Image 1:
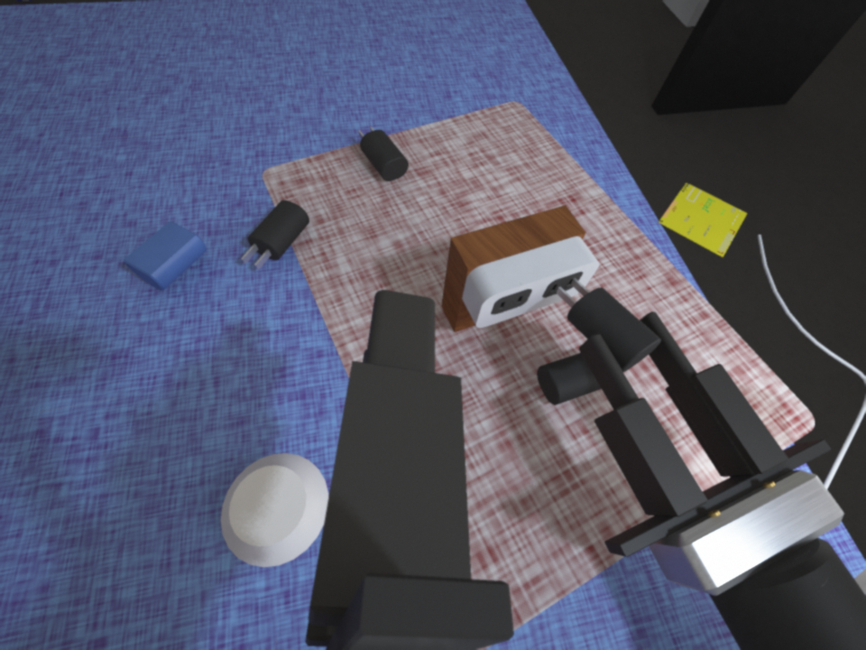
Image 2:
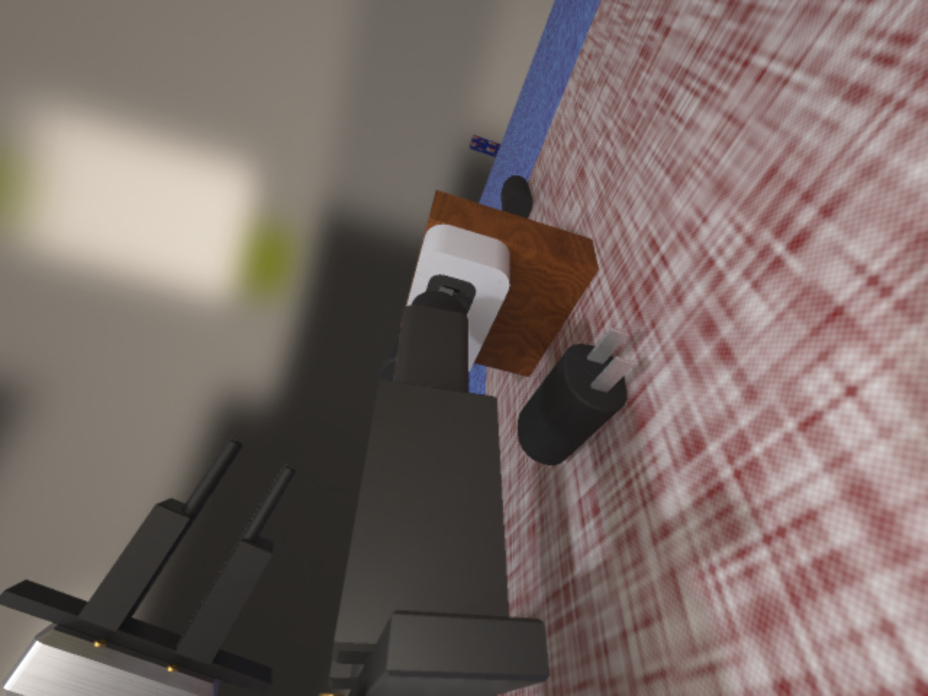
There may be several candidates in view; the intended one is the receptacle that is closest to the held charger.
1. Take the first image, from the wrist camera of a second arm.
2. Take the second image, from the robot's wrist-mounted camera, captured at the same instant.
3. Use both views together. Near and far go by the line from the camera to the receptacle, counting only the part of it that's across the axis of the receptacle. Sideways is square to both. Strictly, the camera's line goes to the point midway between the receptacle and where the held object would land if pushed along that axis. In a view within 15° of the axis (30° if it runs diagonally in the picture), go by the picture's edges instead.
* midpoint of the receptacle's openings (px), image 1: (562, 285)
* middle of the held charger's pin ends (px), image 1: (565, 285)
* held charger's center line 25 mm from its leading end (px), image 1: (593, 311)
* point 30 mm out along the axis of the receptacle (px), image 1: (587, 322)
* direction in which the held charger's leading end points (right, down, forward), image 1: [-0.54, -0.70, 0.47]
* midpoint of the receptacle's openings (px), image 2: (448, 300)
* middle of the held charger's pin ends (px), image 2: (443, 301)
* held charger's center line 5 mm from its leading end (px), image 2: (441, 306)
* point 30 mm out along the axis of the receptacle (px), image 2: (440, 348)
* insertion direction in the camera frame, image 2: [0.08, -0.72, 0.68]
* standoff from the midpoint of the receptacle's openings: 1.7 mm
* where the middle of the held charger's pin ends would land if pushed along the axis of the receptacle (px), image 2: (443, 298)
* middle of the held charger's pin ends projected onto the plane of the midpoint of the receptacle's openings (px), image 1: (563, 283)

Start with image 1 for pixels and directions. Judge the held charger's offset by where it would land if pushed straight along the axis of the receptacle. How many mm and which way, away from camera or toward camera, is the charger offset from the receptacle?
1.5 mm toward the camera.

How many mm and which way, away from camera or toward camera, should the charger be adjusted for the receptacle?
1.5 mm away from the camera.

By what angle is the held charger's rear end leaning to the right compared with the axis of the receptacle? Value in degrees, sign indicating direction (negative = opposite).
12

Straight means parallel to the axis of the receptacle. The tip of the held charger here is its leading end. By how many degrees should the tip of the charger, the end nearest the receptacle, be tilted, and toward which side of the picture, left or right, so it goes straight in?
12° to the right

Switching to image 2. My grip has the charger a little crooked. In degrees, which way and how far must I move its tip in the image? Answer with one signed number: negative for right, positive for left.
5°

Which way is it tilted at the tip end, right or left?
right

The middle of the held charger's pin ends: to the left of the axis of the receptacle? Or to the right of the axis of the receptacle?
left

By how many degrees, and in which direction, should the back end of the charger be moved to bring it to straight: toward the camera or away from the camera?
11°, away from the camera
